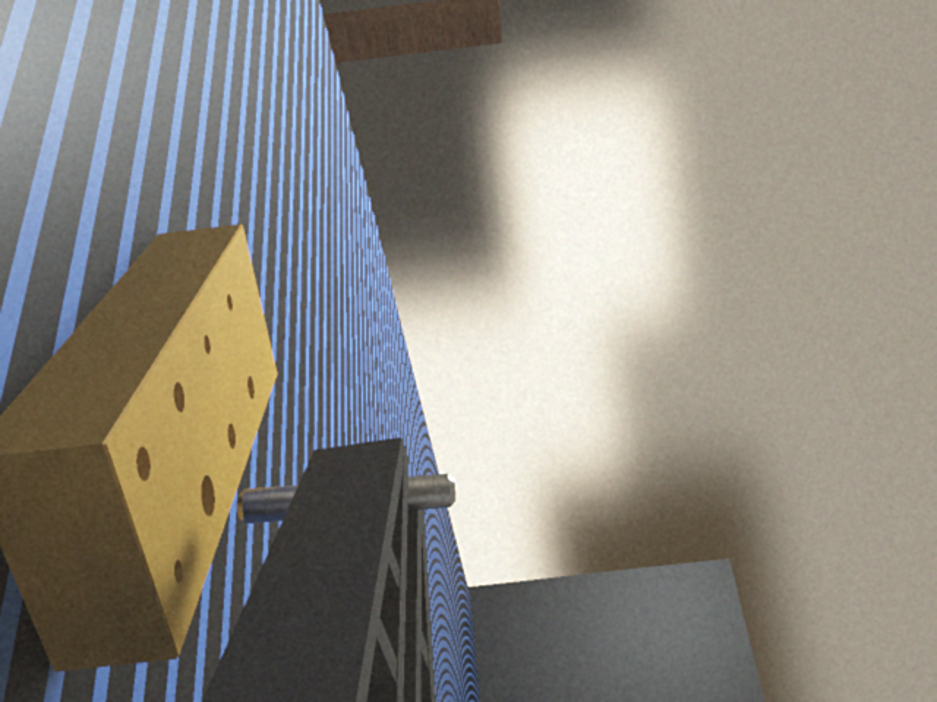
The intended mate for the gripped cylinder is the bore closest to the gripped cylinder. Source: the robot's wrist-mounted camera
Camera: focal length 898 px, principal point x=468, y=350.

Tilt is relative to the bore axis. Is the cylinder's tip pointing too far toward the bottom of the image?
No
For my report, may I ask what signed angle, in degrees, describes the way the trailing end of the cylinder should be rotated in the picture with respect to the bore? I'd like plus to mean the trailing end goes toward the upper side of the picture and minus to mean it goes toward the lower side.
+2°
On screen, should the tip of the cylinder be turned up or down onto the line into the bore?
down
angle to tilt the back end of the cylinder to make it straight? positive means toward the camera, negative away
+5°
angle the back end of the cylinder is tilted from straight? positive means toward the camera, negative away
-5°
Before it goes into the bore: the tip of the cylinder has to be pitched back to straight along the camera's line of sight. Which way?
Away from the lens
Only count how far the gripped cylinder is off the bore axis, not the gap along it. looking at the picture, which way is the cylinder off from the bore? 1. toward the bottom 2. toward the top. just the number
1
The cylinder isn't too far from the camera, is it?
No, it isn't.
